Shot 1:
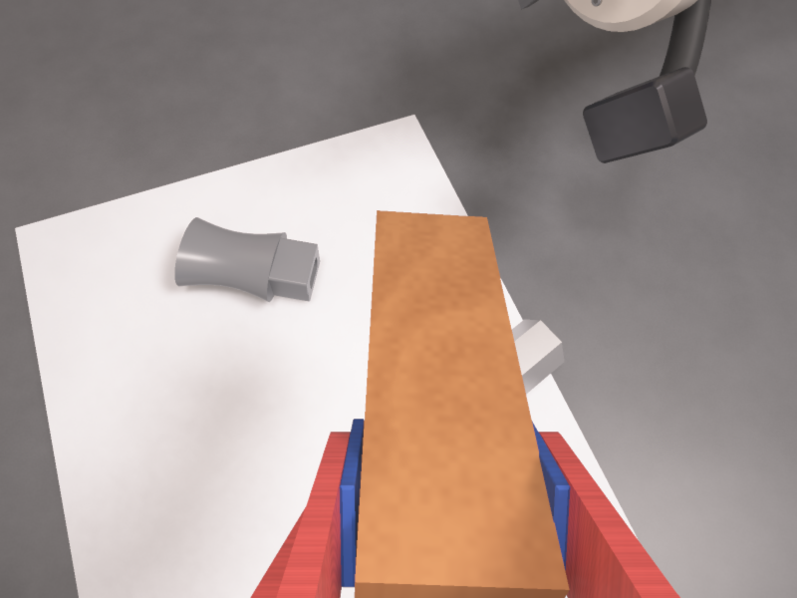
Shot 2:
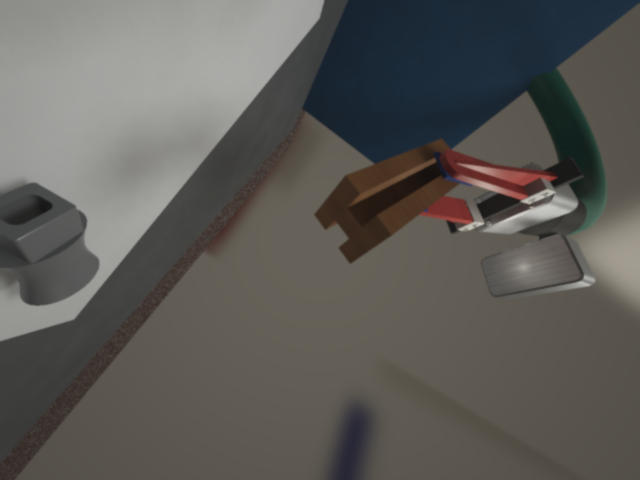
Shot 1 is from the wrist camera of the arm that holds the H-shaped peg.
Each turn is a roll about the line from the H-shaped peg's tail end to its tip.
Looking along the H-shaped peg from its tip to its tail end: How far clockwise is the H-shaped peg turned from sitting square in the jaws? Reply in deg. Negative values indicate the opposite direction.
-4
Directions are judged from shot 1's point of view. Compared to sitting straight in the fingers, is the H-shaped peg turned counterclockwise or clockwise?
clockwise
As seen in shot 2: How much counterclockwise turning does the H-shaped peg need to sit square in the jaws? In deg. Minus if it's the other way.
-4
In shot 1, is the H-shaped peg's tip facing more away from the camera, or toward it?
away
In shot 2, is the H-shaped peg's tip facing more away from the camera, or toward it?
toward
